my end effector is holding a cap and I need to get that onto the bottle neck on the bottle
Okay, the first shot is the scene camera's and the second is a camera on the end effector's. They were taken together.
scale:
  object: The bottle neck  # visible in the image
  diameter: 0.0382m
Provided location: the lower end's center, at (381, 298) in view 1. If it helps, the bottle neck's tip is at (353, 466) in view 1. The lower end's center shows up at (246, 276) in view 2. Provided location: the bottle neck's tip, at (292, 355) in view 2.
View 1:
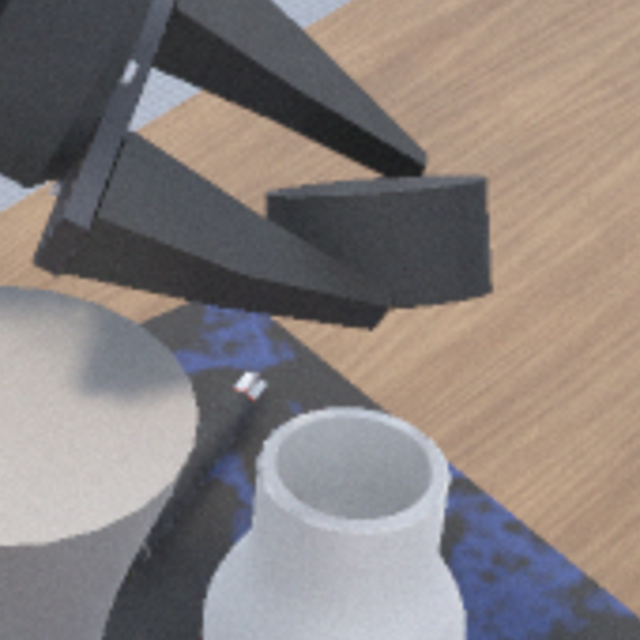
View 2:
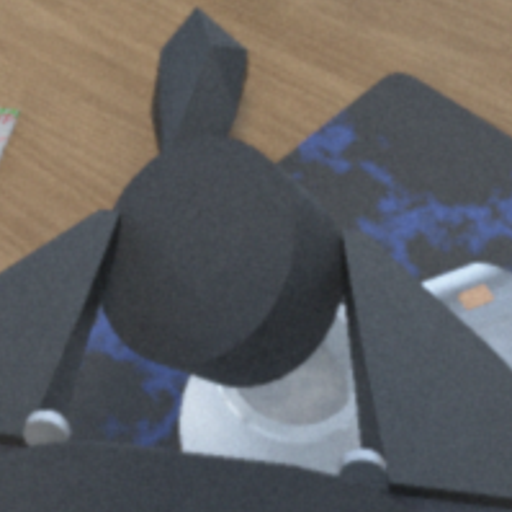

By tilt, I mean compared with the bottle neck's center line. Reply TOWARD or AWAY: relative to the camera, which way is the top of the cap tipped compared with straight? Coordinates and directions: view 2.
TOWARD
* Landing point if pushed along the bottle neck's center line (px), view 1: (365, 429)
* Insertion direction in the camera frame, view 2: [0.04, 0.69, 0.72]
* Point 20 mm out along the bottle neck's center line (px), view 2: (299, 316)
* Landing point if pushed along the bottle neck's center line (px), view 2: (241, 348)
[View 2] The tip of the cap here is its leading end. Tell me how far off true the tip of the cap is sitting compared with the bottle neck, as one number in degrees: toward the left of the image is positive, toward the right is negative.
-28°
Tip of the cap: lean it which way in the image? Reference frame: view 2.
Left
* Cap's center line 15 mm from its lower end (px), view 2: (208, 254)
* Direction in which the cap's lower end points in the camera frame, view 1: [0.08, 0.98, 0.15]
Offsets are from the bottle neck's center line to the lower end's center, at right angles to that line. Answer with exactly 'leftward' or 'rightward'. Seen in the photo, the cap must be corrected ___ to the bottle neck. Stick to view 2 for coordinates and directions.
rightward
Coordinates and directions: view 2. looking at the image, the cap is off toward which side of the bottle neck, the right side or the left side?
the left side
